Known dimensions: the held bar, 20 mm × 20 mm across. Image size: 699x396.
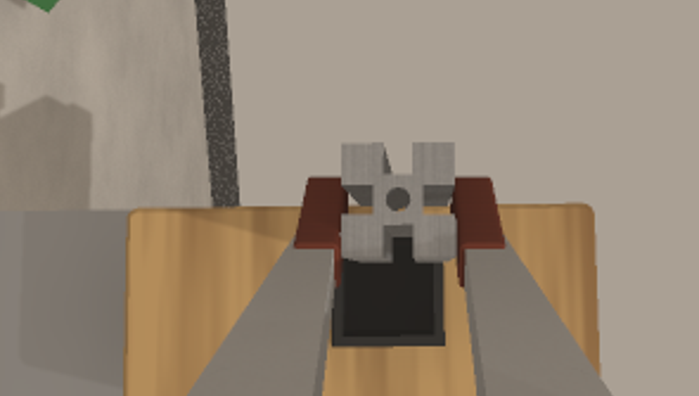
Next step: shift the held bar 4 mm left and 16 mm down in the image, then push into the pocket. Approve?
Not yet. Tilt the held bar's rear end 3.1° right, pivoting on its tip. Then make that move, and guide it straight in.
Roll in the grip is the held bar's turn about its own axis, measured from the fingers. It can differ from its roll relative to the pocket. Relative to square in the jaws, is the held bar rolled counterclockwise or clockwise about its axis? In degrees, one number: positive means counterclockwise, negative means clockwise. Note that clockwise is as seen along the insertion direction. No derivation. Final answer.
0.0
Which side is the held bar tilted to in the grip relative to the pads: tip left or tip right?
Right
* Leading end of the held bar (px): (403, 217)
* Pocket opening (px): (388, 289)
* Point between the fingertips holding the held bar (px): (399, 195)
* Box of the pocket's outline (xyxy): [341, 243, 434, 336]
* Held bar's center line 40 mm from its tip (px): (399, 203)
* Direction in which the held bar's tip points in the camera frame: [0.03, 0.13, 0.99]
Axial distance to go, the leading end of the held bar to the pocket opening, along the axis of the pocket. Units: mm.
Hard to tell from nearly end-on: about 0 to 14 mm. A look from the side would help.
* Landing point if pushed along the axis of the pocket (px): (403, 217)
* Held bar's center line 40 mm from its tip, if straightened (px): (410, 206)
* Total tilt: 3.2°
